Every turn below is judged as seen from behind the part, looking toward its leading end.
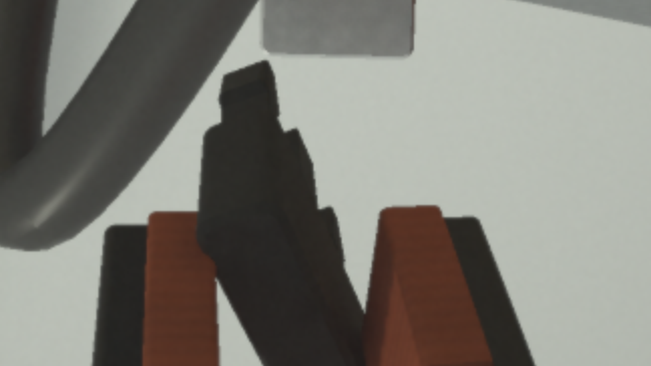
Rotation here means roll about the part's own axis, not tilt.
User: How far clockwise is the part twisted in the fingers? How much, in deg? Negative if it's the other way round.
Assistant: -24
